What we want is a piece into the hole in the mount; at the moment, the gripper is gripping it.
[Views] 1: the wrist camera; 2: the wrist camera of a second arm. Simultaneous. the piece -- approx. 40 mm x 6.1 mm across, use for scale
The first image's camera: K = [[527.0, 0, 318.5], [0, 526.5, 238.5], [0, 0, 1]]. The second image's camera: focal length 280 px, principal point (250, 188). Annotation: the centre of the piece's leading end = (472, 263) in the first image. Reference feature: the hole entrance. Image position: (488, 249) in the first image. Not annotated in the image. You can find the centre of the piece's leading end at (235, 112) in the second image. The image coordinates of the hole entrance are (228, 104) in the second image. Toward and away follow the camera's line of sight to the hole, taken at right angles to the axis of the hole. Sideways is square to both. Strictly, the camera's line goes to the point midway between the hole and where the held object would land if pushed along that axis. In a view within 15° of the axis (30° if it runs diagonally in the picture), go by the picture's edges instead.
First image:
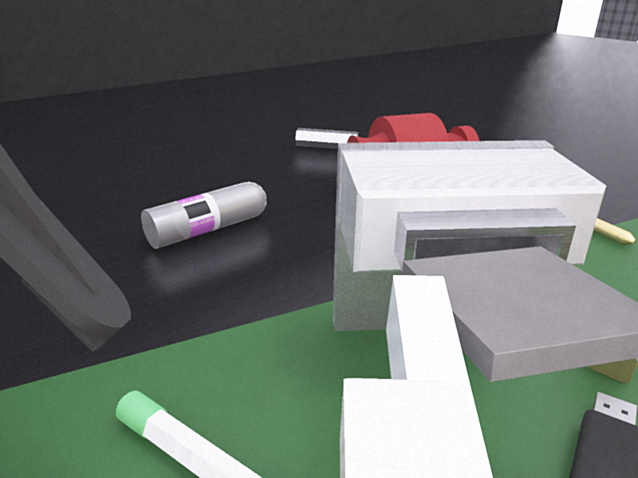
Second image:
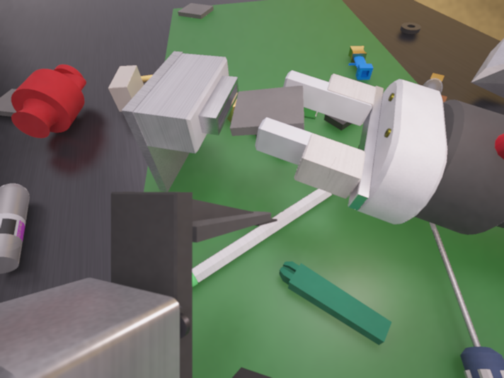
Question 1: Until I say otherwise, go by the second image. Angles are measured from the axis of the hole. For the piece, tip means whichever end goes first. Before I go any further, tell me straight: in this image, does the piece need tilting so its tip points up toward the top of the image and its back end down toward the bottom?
Yes
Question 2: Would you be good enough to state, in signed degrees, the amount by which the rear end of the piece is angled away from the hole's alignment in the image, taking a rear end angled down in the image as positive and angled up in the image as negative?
-11.1°
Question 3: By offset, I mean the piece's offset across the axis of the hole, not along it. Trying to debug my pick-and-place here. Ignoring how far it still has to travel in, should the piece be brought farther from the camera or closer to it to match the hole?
Farther
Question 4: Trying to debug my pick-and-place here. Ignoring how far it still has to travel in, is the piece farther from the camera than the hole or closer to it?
Closer
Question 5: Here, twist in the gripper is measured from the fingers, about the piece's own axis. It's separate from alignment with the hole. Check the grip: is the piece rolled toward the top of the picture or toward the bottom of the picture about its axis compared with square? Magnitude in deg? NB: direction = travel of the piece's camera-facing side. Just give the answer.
1.6° down
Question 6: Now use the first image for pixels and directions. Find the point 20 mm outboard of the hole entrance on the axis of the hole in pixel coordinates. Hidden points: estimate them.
(518, 289)
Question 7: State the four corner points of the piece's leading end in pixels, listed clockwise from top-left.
(402, 260), (540, 246), (537, 266), (401, 282)
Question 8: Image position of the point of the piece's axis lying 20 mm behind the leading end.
(515, 297)
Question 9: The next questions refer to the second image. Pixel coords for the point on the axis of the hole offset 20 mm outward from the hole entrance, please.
(257, 108)
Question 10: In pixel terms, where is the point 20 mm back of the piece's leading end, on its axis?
(265, 110)
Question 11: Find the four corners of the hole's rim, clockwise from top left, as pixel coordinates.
(236, 83), (237, 92), (219, 128), (218, 119)
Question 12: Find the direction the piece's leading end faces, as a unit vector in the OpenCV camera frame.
[-0.98, 0.03, 0.20]
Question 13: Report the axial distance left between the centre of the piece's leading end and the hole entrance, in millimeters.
7
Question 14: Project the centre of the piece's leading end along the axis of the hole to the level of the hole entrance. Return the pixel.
(225, 111)
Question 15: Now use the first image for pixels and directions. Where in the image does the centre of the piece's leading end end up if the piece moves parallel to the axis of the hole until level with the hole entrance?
(464, 251)
